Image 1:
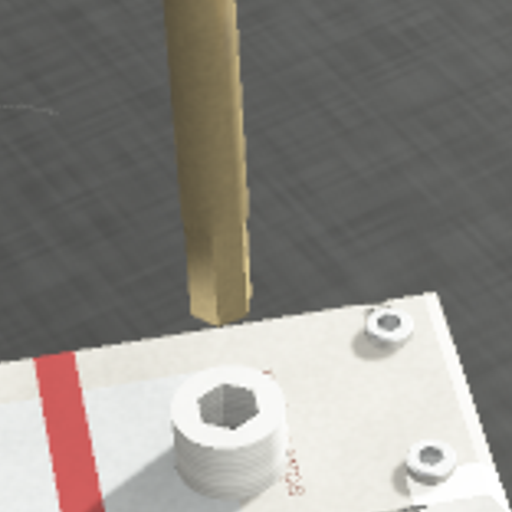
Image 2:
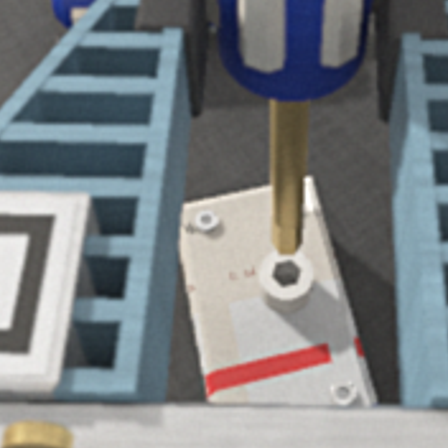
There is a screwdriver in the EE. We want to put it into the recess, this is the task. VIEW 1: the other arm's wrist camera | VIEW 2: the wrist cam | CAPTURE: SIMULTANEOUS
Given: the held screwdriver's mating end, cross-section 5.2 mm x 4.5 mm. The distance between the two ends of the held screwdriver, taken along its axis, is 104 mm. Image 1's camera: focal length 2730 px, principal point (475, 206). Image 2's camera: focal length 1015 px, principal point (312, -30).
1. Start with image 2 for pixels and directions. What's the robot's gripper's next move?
Roll the screwdriver 15° counterclockwise, as seen from its upper end. Then slide it straight in.
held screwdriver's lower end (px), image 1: (221, 306)
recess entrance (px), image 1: (228, 406)
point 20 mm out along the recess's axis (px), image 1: (215, 226)
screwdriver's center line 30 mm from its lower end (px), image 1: (199, 7)
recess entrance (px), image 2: (286, 273)
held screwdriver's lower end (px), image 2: (287, 243)
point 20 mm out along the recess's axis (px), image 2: (287, 219)
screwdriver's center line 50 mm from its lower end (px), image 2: (291, 67)
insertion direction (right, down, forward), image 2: [-0.03, 0.66, 0.75]
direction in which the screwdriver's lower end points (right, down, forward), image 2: [-0.03, 0.66, 0.75]
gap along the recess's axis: 11.4 mm
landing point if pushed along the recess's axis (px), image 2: (286, 273)
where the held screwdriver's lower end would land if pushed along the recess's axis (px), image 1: (228, 406)
